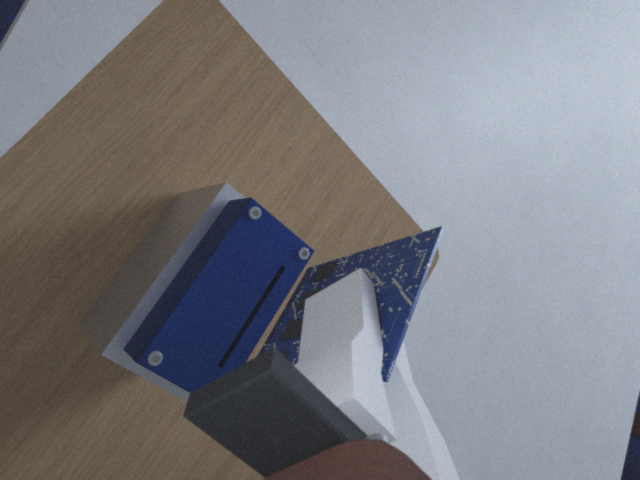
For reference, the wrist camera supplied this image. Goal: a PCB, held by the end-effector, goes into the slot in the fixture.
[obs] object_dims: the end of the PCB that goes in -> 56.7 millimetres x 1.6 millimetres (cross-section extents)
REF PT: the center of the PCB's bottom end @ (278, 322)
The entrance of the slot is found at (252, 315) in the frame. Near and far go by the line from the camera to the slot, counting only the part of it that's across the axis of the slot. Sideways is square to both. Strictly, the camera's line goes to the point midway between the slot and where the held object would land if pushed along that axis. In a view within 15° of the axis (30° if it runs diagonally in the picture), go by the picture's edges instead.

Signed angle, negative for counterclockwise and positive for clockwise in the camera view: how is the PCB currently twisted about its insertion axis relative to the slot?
8°

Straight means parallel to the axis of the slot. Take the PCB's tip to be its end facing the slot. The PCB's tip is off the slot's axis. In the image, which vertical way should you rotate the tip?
Up

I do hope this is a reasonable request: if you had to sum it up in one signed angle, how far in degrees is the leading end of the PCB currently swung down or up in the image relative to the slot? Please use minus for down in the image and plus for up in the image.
-18°

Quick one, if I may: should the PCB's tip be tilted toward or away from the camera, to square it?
Away

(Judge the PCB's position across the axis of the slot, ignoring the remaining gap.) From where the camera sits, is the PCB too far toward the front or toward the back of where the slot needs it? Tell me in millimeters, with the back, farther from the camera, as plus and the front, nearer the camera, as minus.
-14.3 mm

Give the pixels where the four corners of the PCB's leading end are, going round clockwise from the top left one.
(306, 269), (309, 271), (244, 385), (240, 383)

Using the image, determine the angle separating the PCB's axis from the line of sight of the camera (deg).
37

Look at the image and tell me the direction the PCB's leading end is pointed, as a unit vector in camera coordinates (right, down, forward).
[-0.66, 0.24, 0.71]

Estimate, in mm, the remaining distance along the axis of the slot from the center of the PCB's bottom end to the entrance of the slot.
51.6 mm

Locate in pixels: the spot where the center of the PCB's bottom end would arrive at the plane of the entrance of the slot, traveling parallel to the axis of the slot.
(227, 305)

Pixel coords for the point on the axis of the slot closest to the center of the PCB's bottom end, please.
(307, 333)
